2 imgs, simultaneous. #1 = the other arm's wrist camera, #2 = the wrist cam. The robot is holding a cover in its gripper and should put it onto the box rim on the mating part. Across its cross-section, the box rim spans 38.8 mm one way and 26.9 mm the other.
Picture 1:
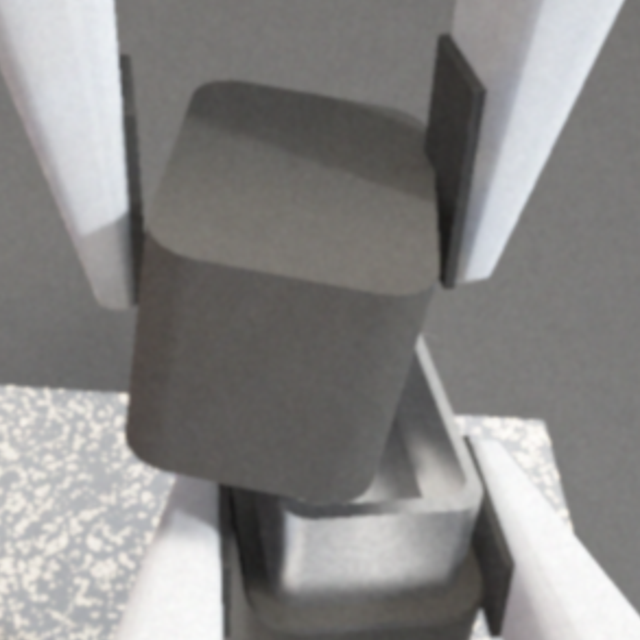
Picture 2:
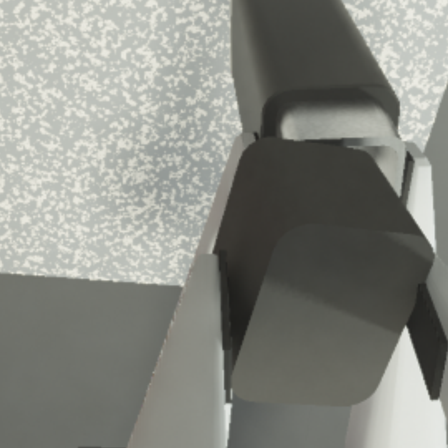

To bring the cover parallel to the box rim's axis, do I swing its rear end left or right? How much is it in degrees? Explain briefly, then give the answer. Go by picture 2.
Leading end at (288, 225)
30 mm back along its center line: (326, 314)
If it were straight, that would be at (310, 317)
The difference has a component of 16.3 px right
At about 5.18 px/mm, that's 16.3 / 5.18 = 3.1 mm
Its rear end leans asin(3.1 / 30) = 6° that way, so its leading end points left
Final answer: 6 degrees left

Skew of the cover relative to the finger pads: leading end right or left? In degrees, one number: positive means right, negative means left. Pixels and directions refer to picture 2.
-8

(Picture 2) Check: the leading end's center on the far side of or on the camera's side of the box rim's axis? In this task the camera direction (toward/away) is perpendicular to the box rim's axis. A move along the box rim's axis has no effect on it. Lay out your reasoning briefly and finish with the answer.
Picture 2: leading end at (288, 225), box rim at (341, 209)
Picture 1: leading end at (261, 373), box rim at (355, 407)
Let g be the gap along the axis, d the offset away from picture 2's camera, and s the offset to the right in picture 2
s ≈ -12.8 mm
In picture 2 it looks -0.3 mm out along the axis: 0.6 g + 0.8 d + 0.04 s = -0.3
In picture 1 it looks 2.6 mm out along the axis: 0.72 g - 0.57 d + 0.39 s = 2.6
Solving: g = 6.7 mm, d = -4.8 mm
Final answer: Camera's side

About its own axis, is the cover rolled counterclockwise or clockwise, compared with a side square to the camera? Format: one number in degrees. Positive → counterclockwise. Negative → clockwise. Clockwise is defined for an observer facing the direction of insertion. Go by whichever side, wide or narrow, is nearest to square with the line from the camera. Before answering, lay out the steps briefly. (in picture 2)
Across its leading end, its midline runs from (221, 218) to (352, 232)
Square to the camera, that would run from (224, 252) to (353, 198)
So it's rolled about 35° clockwise
Final answer: -35

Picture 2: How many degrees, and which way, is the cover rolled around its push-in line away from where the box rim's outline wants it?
14° clockwise.

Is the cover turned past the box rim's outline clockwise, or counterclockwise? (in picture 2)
clockwise

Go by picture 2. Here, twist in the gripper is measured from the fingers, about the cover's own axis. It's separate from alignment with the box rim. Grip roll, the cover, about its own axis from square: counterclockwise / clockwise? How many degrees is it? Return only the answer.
14 degrees clockwise
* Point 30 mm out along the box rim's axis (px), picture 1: (380, 234)
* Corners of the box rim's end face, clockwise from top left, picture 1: (243, 324), (413, 315), (490, 508), (282, 522)
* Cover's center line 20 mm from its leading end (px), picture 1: (285, 254)
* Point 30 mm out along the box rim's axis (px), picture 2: (371, 294)
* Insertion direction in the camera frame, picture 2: [-0.04, -0.49, 0.87]
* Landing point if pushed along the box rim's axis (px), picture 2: (284, 208)
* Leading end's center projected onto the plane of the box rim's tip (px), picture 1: (258, 408)

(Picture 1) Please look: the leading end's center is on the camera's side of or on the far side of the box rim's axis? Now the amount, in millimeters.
2.4 mm to the camera's side

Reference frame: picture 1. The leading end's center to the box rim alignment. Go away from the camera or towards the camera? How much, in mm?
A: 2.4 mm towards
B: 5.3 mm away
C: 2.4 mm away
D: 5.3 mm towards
C
